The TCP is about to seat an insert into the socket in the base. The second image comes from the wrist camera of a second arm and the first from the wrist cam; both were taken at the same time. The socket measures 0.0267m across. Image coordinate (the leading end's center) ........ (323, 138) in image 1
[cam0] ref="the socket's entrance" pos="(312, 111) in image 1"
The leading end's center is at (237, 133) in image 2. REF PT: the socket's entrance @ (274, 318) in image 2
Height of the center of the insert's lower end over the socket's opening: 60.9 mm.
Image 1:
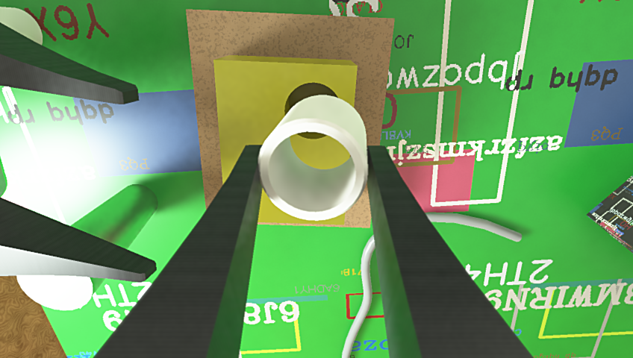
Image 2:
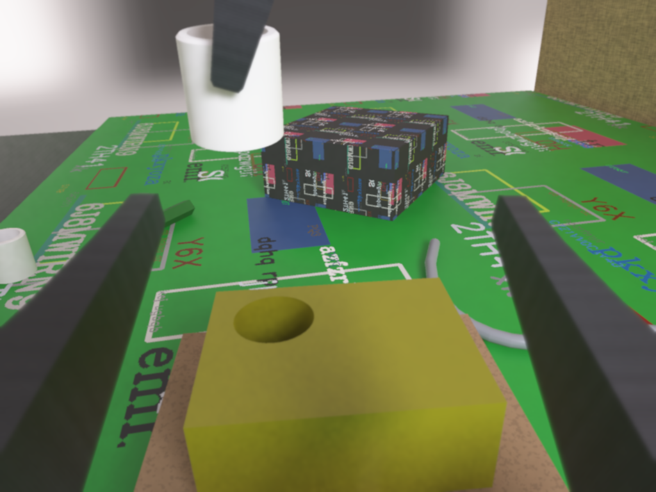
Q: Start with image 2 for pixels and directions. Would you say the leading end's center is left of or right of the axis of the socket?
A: Left
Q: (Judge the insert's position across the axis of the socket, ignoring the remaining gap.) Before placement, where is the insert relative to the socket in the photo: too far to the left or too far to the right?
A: It's too far to the left.
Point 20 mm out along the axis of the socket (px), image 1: (312, 122)
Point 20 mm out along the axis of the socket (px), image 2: (269, 265)
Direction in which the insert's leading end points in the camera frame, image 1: [0.12, -0.41, 0.90]
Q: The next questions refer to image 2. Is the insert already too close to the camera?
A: No
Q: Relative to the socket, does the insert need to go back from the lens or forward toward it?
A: Forward toward the lens, 3.7 mm.
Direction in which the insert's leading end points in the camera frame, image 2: [-0.01, 0.84, 0.55]
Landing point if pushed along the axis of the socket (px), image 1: (320, 100)
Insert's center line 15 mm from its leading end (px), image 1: (317, 155)
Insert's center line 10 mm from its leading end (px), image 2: (234, 98)
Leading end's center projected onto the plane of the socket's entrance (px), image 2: (258, 313)
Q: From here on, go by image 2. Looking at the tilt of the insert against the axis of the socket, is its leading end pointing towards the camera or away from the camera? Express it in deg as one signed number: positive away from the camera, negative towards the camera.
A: 7.0
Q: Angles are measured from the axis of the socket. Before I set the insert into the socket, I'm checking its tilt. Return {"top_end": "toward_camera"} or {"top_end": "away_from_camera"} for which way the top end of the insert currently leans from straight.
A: {"top_end": "toward_camera"}
